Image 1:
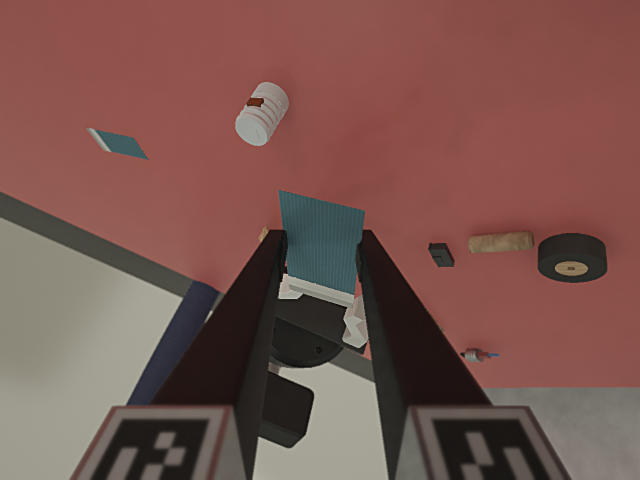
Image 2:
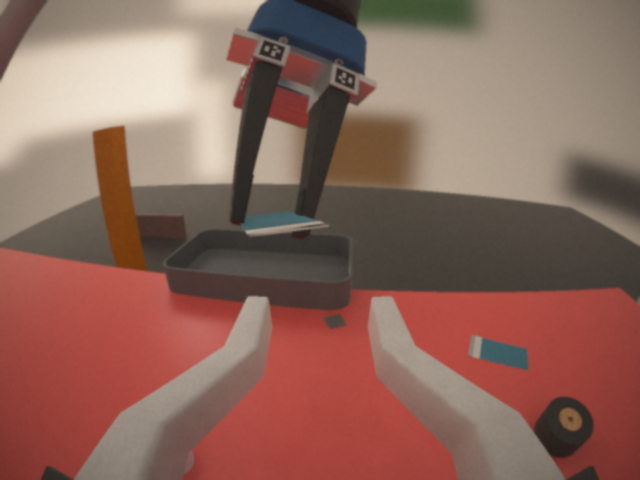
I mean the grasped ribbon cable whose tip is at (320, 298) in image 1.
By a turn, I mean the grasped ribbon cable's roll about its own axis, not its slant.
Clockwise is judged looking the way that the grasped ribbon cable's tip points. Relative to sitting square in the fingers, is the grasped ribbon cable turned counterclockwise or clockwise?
Clockwise

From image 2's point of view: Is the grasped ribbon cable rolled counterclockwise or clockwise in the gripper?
Counterclockwise

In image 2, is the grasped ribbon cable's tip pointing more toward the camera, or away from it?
Toward

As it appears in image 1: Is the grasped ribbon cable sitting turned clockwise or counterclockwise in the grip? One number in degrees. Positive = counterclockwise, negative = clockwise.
-20
